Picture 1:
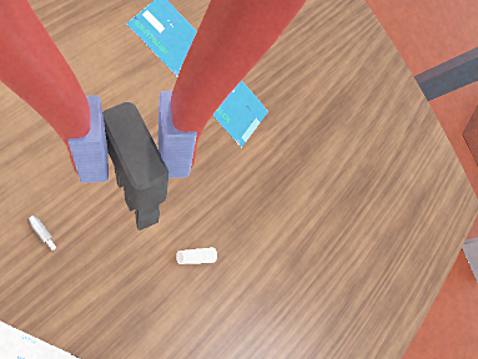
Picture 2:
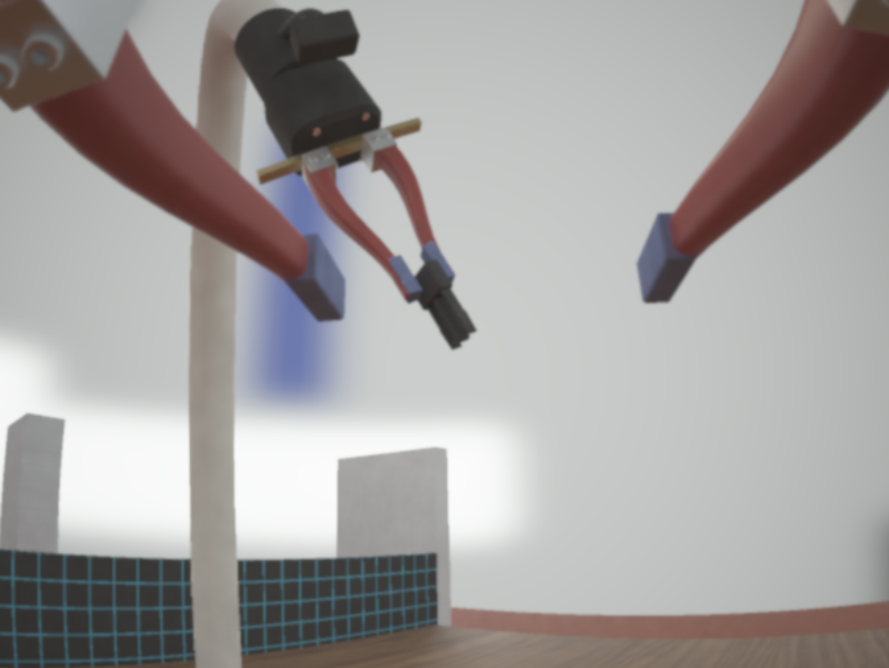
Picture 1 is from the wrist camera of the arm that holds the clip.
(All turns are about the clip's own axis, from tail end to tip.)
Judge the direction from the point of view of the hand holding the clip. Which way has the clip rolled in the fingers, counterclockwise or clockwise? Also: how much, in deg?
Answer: 21° counterclockwise

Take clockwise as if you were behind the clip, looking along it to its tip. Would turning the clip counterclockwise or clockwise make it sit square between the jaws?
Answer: clockwise
